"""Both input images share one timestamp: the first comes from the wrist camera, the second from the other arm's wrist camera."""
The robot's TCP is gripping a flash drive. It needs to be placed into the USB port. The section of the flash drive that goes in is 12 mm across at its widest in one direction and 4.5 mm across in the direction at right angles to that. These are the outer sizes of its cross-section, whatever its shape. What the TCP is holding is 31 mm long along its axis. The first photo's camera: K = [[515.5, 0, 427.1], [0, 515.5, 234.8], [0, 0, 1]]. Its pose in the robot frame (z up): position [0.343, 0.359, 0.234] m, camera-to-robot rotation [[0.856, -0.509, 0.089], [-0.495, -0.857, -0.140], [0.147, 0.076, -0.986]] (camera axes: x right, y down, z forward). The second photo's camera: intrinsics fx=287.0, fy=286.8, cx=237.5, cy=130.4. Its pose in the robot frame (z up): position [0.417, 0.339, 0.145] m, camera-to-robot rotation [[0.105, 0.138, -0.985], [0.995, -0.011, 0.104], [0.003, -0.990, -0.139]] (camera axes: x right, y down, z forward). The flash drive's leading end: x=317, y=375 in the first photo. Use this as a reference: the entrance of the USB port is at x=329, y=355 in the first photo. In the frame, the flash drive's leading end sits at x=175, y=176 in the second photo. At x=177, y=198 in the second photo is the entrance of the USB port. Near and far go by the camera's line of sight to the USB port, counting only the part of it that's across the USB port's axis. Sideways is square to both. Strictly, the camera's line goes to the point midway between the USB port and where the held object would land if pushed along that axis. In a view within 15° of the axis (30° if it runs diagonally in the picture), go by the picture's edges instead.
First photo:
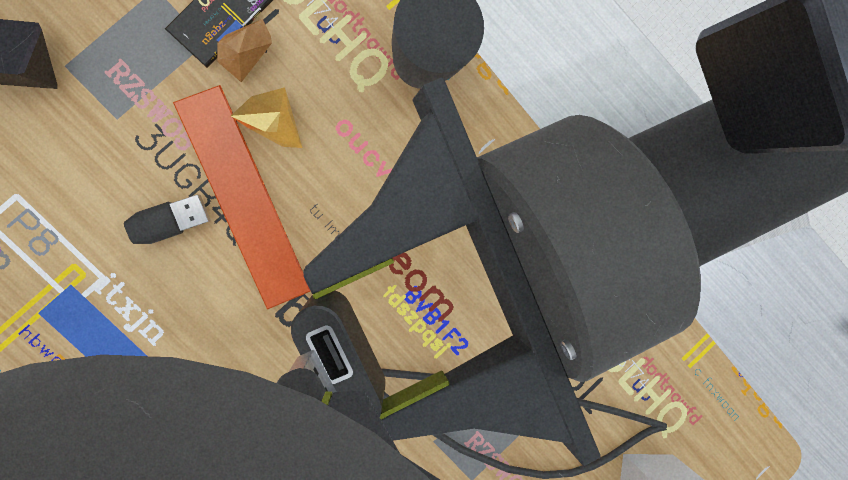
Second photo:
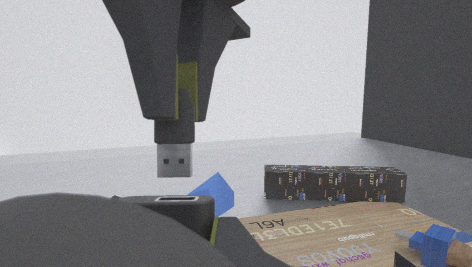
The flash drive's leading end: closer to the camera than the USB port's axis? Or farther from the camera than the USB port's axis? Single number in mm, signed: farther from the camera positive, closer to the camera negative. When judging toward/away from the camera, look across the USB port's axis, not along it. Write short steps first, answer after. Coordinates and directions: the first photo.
The first photo: tip at x=317, y=375, USB port at x=329, y=355
The second photo: tip at x=175, y=176, USB port at x=177, y=198
Let g be the gap along the axis, d the offset away from the first photo's camera, and s the offset to the right in the first photo
s ≈ -0.6 mm
In the first photo it looks 5.2 mm out along the axis: 0.41 g + 0.91 d + 0.01 s = 5.2
In the second photo it looks 7.7 mm out along the axis: 0.98 g + 0.18 d - 0.1 s = 7.7
Solving: g = 7.4 mm, d = 2.4 mm
Answer: 2.4
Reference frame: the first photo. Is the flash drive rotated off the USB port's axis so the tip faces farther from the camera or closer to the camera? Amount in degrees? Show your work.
If it were straight, the flash drive would be seen about 26° from end-on
It's seen about 26° from end-on
Its tail end leans 26 - 26 = 0°
Answer: 0°
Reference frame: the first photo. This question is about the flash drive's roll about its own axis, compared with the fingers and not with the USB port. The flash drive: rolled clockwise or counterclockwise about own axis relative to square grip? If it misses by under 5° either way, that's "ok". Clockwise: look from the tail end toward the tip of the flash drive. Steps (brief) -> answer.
Across its tip, its midline runs from x=305, y=352 to x=329, y=396
Square in the fingers, that would run from x=315, y=350 to x=319, y=399
So it's rolled about 23° counterclockwise
Answer: Counterclockwise
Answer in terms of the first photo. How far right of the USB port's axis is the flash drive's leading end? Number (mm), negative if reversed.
-0.6
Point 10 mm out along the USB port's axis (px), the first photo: x=321, y=372
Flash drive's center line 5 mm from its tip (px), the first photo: x=312, y=384
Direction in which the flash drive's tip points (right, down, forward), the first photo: [-0.01, -0.15, 0.99]
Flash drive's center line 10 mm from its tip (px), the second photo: x=175, y=148
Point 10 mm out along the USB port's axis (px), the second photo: x=176, y=170
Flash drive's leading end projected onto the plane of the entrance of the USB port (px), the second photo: x=175, y=197
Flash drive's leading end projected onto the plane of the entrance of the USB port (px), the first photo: x=323, y=362
